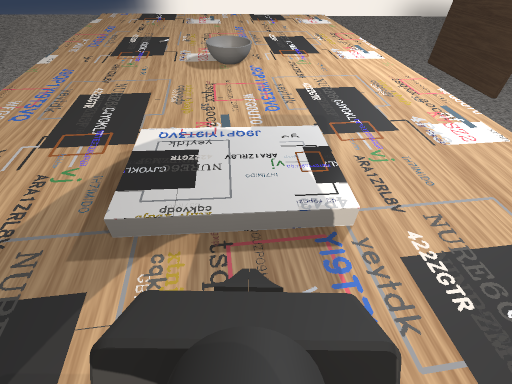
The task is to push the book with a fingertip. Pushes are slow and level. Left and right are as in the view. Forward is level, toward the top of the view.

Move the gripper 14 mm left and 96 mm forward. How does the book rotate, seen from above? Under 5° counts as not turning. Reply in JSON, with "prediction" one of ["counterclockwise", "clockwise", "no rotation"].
{"prediction": "no rotation"}

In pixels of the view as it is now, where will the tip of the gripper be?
(235, 177)

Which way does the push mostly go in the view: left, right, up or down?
up

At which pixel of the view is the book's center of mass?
(234, 171)

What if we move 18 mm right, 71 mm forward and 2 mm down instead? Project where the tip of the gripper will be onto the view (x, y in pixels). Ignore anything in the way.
(272, 200)

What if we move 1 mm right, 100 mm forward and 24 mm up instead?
(252, 151)

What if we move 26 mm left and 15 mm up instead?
(203, 262)
